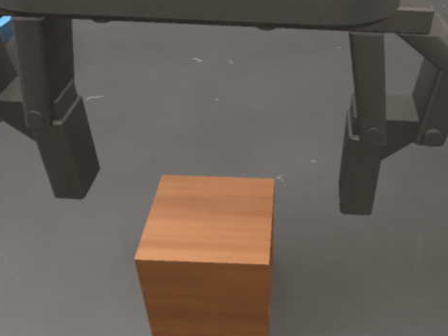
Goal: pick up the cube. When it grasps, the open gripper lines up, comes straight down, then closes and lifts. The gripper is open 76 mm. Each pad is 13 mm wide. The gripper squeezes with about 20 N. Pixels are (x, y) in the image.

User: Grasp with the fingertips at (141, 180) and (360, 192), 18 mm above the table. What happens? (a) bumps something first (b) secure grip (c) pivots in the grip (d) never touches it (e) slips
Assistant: d
